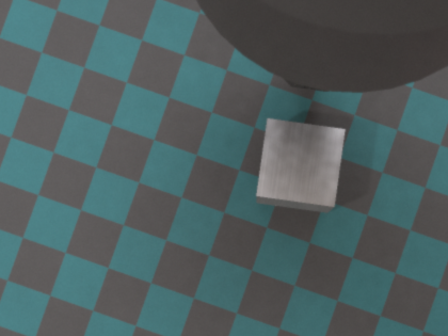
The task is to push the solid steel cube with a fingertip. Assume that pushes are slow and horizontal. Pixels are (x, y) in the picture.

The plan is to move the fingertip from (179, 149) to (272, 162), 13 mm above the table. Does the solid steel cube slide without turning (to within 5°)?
Yes.
